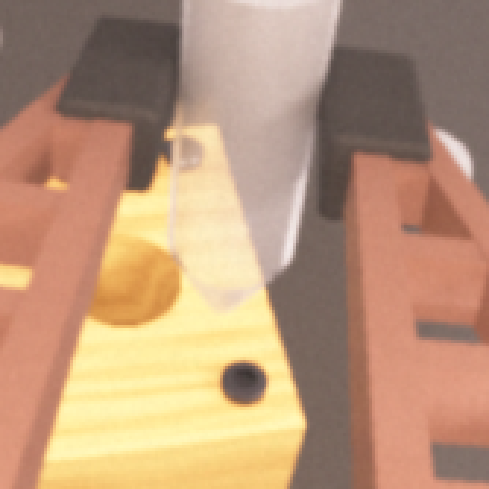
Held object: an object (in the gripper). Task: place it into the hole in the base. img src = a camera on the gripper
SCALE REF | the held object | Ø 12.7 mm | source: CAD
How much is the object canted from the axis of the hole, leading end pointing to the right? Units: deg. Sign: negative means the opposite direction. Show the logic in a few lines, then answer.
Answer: Leading end at (222, 303)
30 mm back along its center line: (246, 108)
If it were straight, that would be at (250, 108)
The difference has a component of 3.8 px to the left
At about 11.22 px/mm, that's 3.8 / 11.22 = 0.3 mm
Its rear end leans asin(0.3 / 30) = 1° that way, so its leading end points to the right
Answer: 1
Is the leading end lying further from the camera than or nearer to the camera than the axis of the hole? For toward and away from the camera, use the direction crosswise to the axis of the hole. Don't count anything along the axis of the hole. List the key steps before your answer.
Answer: Leading end at (222, 303), hole at (123, 280)
Gap along the axis ≈ 5.2 mm
Pushed straight in, it lands at (218, 329)
Its miss has a component of 40.5 px nearer to the camera
Scale that way ≈ 7.21 px/mm
Offset = 40.5 / 7.21 = 5.6 mm
Answer: nearer
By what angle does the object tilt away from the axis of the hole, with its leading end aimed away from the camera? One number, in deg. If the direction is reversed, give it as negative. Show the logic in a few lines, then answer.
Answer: Leading end at (222, 303)
30 mm back along its center line: (246, 108)
If it were straight, that would be at (250, 108)
The difference has a component of 0.6 px nearer to the camera
At about 7.94 px/mm, that's 0.6 / 7.94 = 0.1 mm
Its rear end leans asin(0.1 / 30) = 0° that way
Answer: 0
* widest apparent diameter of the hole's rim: 117 px
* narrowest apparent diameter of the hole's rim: 93 px
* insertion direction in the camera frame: [-0.12, 0.76, 0.63]
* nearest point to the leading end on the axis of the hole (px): (124, 252)
